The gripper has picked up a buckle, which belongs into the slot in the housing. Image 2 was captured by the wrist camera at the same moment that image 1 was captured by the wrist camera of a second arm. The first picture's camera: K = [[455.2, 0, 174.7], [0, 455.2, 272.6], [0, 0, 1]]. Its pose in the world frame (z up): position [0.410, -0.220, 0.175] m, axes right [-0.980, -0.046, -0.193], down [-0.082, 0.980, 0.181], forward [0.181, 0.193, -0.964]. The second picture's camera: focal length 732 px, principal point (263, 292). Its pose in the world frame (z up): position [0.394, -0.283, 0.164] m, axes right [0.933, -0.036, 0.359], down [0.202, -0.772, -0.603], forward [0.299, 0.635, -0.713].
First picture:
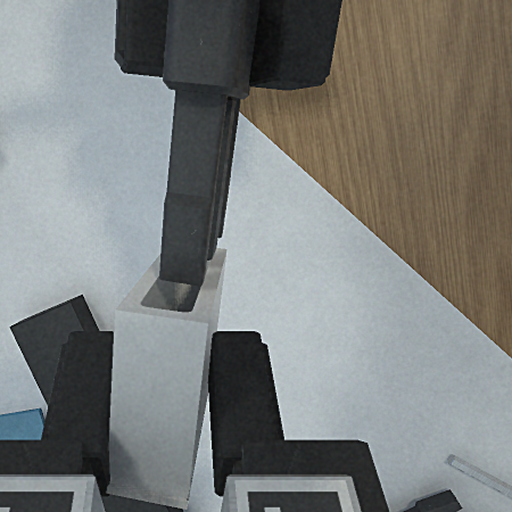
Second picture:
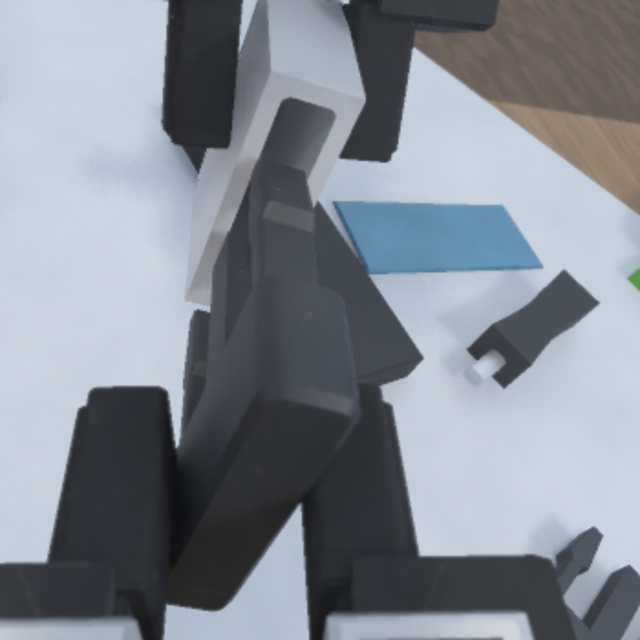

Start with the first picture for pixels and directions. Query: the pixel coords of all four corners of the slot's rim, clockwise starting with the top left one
(179, 246), (214, 250), (191, 313), (138, 305)
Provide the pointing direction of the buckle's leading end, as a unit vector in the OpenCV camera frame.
[-0.09, 0.93, 0.36]
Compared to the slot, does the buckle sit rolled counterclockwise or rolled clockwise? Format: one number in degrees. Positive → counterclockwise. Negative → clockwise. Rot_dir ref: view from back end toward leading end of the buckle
-1.5
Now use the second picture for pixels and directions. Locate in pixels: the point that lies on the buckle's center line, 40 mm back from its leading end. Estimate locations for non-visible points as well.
(241, 472)
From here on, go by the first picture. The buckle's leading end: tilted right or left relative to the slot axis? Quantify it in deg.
left, 0.8°
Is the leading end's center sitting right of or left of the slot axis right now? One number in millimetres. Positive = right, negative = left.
1.9
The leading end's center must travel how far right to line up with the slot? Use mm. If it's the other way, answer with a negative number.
-1.9
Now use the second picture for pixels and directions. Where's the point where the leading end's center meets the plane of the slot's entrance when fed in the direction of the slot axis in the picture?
(243, 246)
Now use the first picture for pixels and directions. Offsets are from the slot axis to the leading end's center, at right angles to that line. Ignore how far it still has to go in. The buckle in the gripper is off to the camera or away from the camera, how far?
Away from the camera, 7.2 mm.
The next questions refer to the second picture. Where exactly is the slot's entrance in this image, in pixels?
(265, 211)
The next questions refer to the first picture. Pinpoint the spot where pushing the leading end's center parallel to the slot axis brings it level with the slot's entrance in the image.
(194, 262)
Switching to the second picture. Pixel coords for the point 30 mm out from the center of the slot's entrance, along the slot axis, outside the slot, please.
(270, 365)
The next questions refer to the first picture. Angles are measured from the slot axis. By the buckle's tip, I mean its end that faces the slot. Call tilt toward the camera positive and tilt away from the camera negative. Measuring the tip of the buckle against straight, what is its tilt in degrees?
-3.2°
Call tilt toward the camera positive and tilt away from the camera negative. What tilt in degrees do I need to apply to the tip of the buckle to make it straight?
+3.2°
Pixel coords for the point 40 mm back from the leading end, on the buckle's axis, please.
(222, 26)
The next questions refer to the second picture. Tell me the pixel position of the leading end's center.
(243, 254)
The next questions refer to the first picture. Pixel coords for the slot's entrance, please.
(184, 272)
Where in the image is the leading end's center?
(195, 253)
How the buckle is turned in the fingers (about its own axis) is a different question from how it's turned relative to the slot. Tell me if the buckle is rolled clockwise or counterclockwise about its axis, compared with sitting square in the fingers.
clockwise
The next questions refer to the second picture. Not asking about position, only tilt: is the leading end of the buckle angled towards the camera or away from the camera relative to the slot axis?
away
